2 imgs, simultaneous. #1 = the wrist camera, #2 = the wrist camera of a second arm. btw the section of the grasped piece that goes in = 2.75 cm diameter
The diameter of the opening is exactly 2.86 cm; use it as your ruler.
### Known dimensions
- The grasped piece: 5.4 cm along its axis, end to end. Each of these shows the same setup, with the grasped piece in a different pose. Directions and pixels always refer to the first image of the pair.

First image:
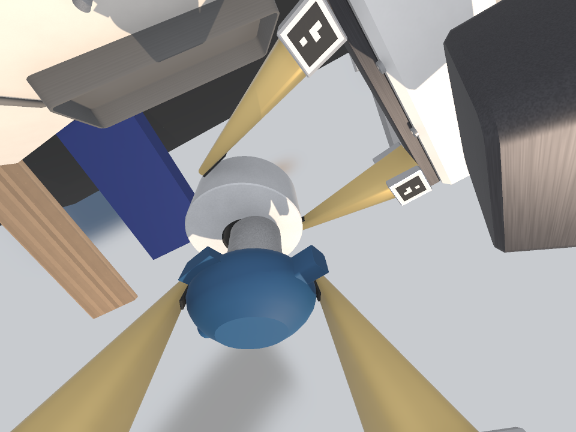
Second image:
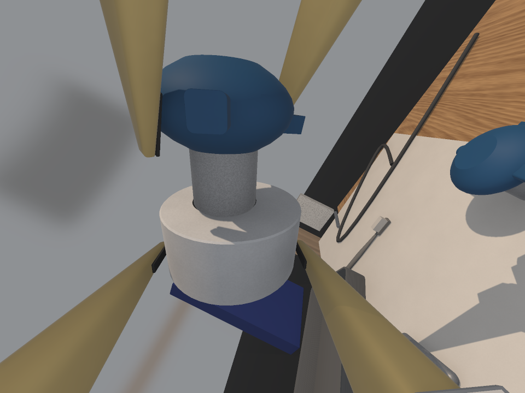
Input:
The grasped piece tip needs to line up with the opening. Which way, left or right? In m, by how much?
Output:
Left, 0.004 m
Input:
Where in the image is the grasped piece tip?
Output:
(255, 233)

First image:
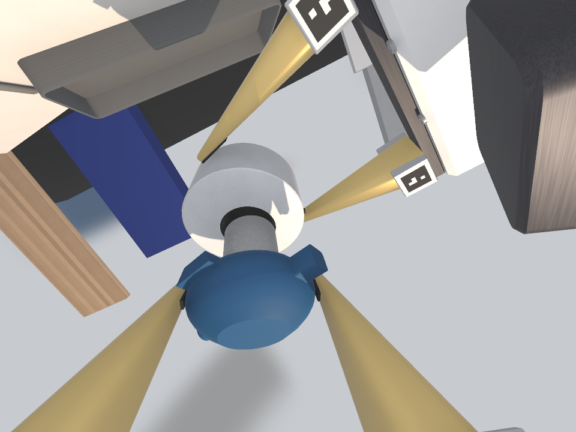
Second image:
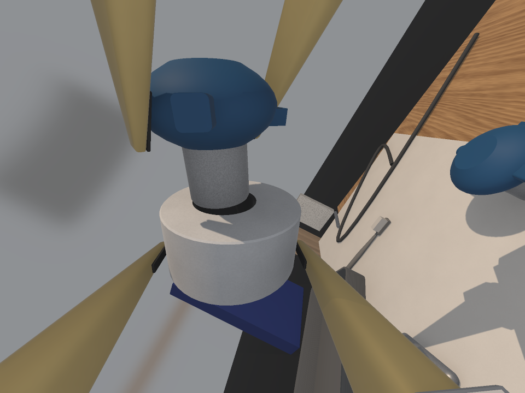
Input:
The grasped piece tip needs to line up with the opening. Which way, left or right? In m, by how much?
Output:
Left, 0.001 m
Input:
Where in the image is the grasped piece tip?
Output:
(250, 233)

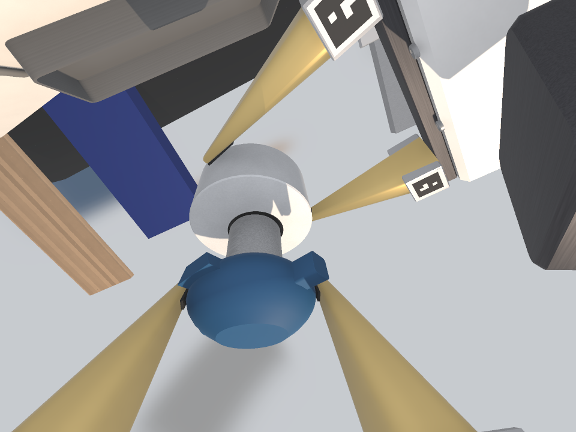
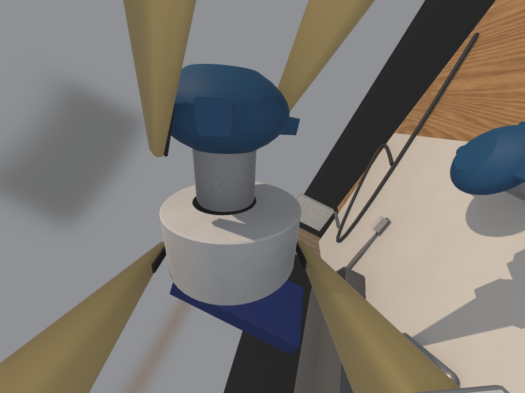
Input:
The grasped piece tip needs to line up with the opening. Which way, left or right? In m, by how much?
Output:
0.000 m
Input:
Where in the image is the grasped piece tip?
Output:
(255, 231)

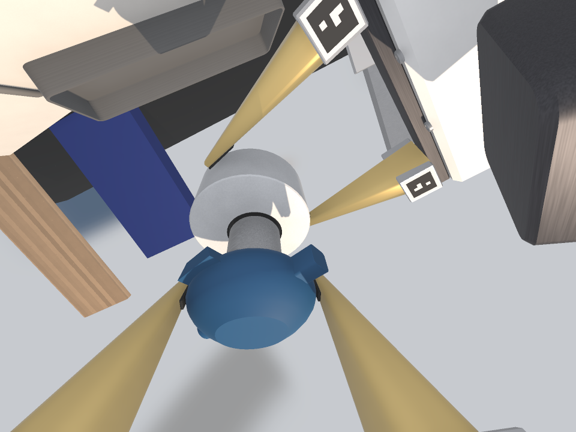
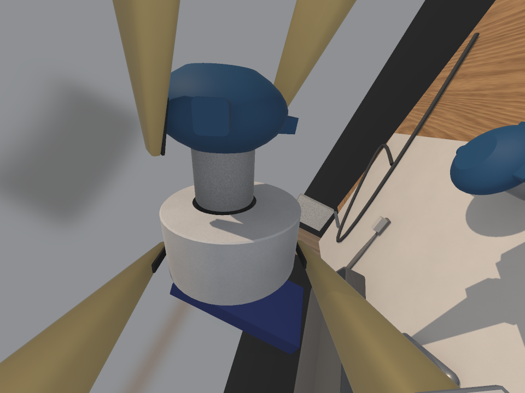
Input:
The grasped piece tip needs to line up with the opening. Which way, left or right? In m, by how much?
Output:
0.000 m
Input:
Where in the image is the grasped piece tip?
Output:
(254, 233)
